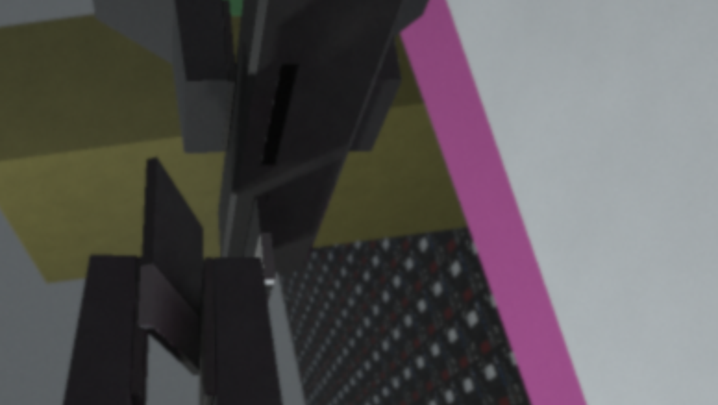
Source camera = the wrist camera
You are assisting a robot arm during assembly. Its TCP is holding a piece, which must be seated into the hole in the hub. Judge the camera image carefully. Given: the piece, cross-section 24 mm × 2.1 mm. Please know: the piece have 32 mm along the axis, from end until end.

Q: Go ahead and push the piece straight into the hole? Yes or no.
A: No. Turn the piece 22° clockwise, as seen from its rear end. Shift the piece 19.0 mm right and 13.4 mm closer to the camera. Then slide it straight in.
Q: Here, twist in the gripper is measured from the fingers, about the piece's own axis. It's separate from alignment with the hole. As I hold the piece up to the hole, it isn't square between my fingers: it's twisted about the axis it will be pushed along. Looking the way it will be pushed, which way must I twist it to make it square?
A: Clockwise
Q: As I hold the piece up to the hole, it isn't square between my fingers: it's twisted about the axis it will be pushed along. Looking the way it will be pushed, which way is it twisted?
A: Counterclockwise
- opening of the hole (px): (277, 120)
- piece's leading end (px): (176, 195)
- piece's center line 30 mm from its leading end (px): (174, 341)
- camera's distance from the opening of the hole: 11.2 cm
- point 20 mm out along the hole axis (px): (290, 217)
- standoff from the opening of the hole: 3.9 mm
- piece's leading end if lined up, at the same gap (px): (280, 138)
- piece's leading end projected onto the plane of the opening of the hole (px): (176, 178)
